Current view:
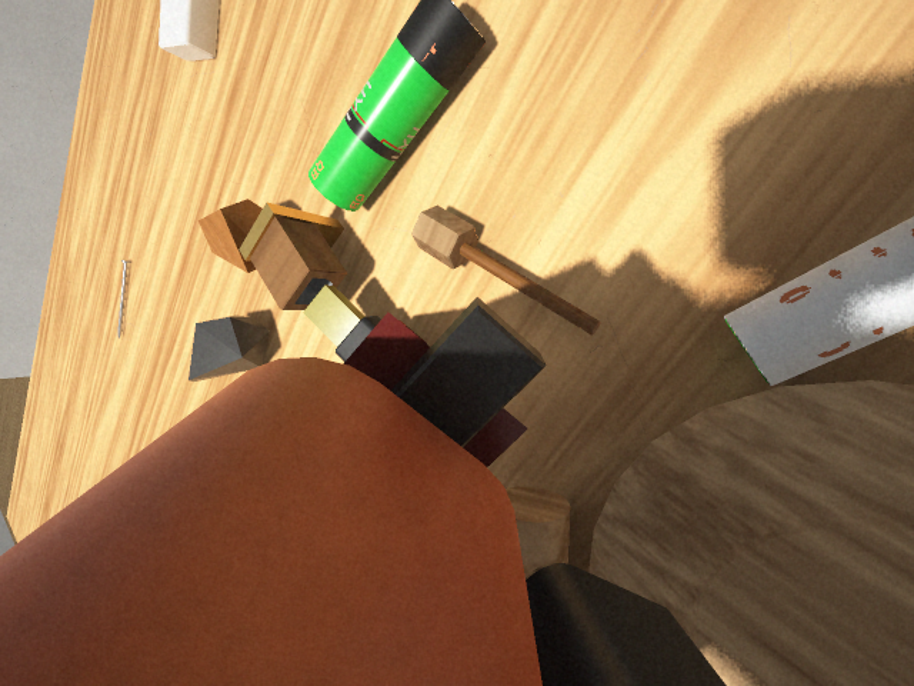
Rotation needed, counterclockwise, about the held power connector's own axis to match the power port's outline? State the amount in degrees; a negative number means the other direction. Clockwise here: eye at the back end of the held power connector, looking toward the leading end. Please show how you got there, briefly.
Across its leading end, its midline runs from (310, 311) to (332, 285)
Matched to the power port, that would run from (312, 311) to (329, 285)
So it's rolled about 12° clockwise
Final answer: 12

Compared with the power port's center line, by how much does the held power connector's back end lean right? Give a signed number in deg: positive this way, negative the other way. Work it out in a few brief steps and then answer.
Leading end at (321, 298)
10 mm back along its center line: (341, 318)
If it were straight, that would be at (334, 320)
The difference has a component of 6.3 px right
At about 2.95 px/mm, that's 6.3 / 2.95 = 2.1 mm
Its back end leans asin(2.1 / 10) = 12° that way, so its leading end points left
Final answer: 12

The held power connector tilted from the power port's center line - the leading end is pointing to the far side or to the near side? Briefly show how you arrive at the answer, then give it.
Leading end at (321, 298)
10 mm back along its center line: (341, 318)
If it were straight, that would be at (334, 320)
The difference has a component of 2.3 px to the far side
At about 1.4 px/mm, that's 2.3 / 1.4 = 1.6 mm
Its back end leans asin(1.6 / 10) = 9° that way, so its leading end points to the near side
Final answer: Near side

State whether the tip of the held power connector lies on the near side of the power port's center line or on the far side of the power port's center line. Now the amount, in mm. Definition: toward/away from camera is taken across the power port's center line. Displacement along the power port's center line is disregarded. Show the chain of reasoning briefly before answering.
Leading end at (321, 298), power port at (315, 291)
Gap along the axis ≈ 2.8 mm
Pushed straight in, it lands at (317, 292)
Its miss has a component of 1.8 px to the far side
Scale that way ≈ 1.59 px/mm
Offset = 1.8 / 1.59 = 1.1 mm
Final answer: 1.1 mm to the far side

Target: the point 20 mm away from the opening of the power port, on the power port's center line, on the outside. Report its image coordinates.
(343, 335)

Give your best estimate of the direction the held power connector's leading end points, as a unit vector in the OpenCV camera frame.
[-0.72, -0.70, 0.05]
